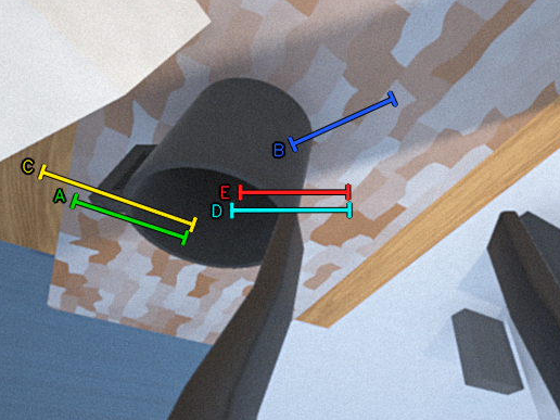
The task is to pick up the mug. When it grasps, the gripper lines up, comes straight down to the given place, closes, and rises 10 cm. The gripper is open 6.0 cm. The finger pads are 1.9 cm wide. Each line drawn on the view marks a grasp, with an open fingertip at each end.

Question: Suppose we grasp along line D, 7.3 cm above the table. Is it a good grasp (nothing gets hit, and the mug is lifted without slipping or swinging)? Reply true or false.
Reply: true
